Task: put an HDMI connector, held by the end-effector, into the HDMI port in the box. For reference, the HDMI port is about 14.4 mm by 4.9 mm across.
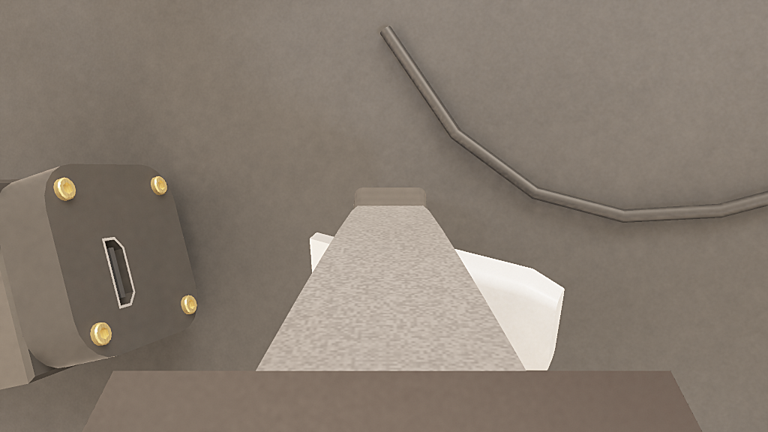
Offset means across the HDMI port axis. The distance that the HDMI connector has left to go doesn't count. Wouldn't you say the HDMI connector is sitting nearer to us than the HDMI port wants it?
No

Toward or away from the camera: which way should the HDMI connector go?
Toward the camera

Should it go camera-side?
Yes.

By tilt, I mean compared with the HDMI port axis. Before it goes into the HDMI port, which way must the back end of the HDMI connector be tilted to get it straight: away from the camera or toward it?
The back end must be tilted 7.2° away from the camera.

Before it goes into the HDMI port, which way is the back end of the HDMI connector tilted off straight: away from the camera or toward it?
The back end is tilted 7.2° toward the camera.

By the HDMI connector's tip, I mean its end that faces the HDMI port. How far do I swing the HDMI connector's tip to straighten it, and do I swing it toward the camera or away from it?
7.2°, toward the camera

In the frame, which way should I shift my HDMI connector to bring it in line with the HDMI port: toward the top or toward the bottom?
top

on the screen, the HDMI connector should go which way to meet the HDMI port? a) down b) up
b

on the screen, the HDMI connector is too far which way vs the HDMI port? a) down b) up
a

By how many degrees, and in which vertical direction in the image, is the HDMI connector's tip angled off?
26.0° up

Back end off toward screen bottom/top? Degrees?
Toward screen bottom, 26.0°

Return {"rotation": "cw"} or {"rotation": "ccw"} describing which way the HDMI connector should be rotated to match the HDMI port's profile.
{"rotation": "cw"}
